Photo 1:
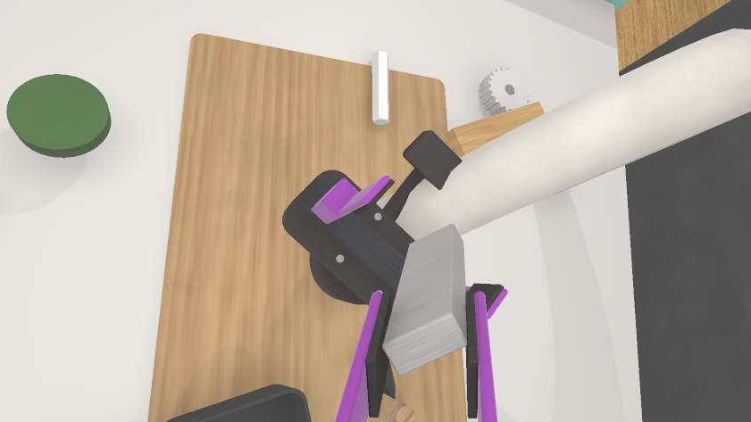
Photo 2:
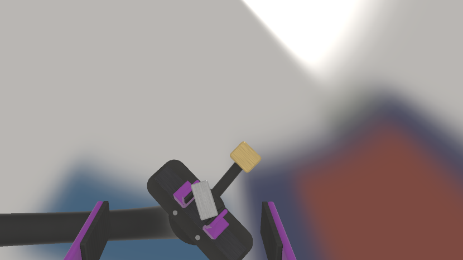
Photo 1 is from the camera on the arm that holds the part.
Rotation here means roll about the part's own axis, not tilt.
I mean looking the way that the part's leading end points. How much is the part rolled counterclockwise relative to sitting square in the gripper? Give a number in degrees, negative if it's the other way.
27
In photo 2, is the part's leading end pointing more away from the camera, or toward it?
Toward
